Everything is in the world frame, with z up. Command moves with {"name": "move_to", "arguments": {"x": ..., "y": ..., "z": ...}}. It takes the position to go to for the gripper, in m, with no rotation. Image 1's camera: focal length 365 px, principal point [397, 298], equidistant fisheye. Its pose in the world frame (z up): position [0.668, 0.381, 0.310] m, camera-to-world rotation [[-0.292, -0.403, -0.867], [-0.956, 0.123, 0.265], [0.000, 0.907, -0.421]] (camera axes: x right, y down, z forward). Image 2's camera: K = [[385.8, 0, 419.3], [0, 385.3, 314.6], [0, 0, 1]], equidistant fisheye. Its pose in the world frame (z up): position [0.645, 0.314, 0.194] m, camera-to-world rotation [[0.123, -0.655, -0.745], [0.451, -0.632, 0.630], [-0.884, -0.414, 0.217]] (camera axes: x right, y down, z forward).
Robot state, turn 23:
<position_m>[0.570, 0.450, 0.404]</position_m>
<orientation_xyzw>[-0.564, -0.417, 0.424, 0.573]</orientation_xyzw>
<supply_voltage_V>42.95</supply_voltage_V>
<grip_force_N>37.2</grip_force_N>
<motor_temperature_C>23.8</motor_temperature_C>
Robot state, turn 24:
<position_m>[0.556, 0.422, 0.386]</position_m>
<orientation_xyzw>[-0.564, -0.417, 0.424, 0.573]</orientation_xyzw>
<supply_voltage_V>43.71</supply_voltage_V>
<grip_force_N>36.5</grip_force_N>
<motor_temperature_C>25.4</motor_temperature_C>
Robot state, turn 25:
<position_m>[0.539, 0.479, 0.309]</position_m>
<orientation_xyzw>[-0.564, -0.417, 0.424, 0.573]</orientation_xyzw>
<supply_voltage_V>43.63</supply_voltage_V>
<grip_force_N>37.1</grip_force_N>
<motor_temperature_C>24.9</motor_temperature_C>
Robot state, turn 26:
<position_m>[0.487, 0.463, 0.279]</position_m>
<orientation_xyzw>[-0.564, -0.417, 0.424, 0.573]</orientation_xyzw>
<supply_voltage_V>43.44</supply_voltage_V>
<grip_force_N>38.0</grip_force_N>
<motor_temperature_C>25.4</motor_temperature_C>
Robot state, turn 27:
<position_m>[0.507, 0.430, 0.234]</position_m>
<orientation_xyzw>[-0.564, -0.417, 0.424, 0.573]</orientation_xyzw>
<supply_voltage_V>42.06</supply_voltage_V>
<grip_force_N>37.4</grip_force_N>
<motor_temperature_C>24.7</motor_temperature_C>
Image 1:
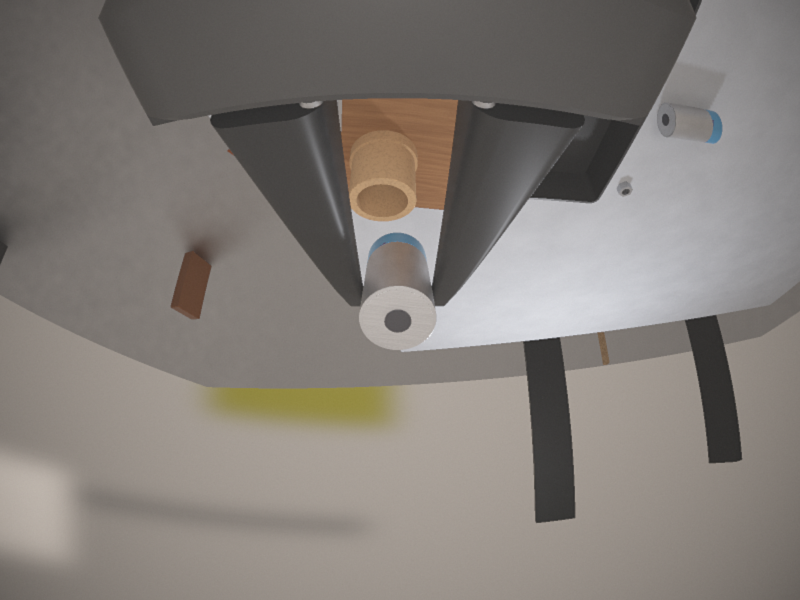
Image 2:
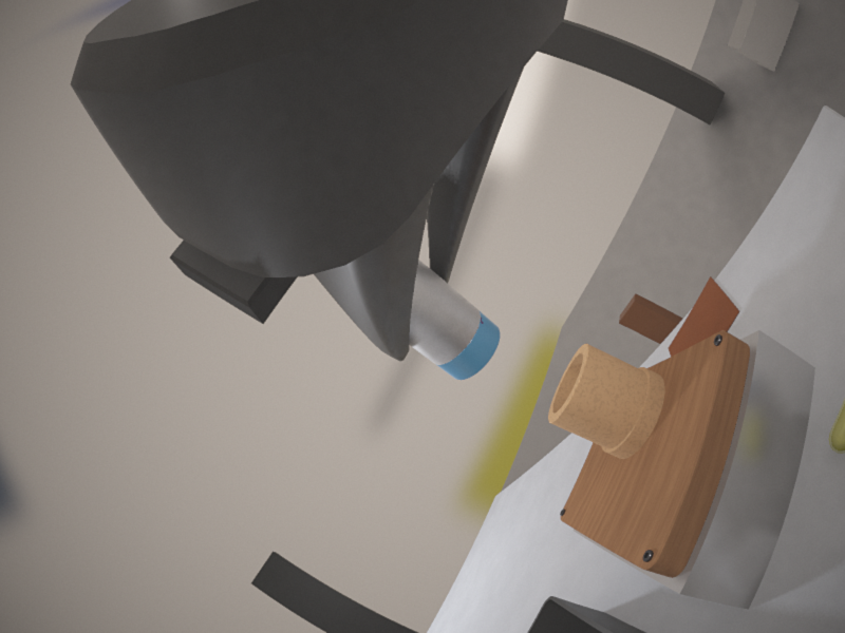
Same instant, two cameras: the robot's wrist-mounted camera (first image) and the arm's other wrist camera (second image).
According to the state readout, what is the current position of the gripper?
[0.507, 0.430, 0.234]
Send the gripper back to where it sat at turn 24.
{"name": "move_to", "arguments": {"x": 0.556, "y": 0.422, "z": 0.386}}
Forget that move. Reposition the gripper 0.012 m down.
{"name": "move_to", "arguments": {"x": 0.507, "y": 0.430, "z": 0.222}}
